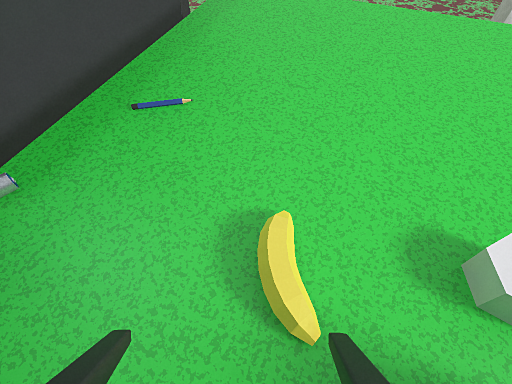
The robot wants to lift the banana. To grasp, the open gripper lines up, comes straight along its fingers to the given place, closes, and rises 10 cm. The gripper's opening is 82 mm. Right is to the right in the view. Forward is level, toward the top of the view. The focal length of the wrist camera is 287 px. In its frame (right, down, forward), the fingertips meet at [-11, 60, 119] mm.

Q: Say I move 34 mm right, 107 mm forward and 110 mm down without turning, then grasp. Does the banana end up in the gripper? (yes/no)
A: yes

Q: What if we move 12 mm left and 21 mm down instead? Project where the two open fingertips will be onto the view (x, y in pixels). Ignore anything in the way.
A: [120, 344] and [293, 346]

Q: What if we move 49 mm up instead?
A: [71, 300] and [365, 305]

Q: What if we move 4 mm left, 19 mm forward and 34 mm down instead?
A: [154, 310] and [303, 312]

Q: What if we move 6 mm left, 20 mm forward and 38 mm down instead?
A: [152, 310] and [298, 312]

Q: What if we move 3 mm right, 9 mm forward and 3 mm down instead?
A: [144, 315] and [329, 318]

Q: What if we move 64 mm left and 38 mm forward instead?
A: [21, 251] and [187, 253]

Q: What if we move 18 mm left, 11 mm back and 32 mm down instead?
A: [110, 374] and [281, 376]

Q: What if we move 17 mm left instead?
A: [91, 335] and [288, 338]
